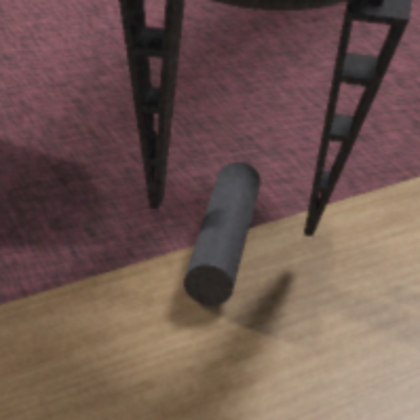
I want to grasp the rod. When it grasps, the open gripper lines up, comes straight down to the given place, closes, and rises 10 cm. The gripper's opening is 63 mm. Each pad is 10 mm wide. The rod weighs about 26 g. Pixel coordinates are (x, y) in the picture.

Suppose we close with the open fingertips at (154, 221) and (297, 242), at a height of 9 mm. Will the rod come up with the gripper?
Yes.
